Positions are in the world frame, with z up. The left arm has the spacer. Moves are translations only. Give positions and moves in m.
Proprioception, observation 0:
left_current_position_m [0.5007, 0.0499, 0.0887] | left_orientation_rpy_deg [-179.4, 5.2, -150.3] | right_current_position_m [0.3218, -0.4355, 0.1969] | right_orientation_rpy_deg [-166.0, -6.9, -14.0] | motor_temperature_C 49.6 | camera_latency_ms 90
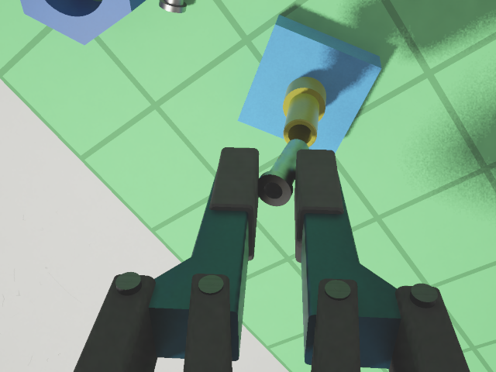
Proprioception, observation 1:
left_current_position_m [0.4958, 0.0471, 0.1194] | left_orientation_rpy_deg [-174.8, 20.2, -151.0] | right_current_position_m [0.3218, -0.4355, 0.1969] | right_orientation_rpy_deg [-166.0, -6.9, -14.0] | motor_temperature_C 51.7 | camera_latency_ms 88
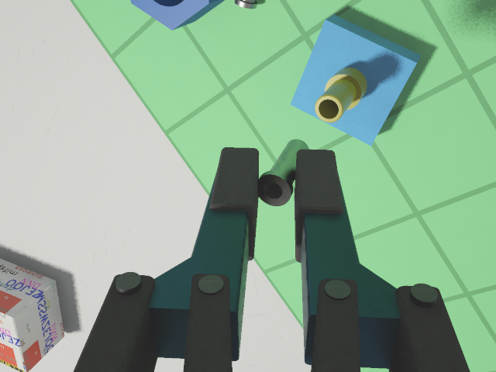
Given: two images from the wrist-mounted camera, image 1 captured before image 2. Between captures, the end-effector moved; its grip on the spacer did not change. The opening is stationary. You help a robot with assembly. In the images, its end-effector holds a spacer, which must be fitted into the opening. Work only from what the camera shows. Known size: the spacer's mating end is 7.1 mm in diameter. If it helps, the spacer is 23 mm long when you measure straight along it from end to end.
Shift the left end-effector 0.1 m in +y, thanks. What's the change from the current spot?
[0.0000, 0.1000, 0.0000]
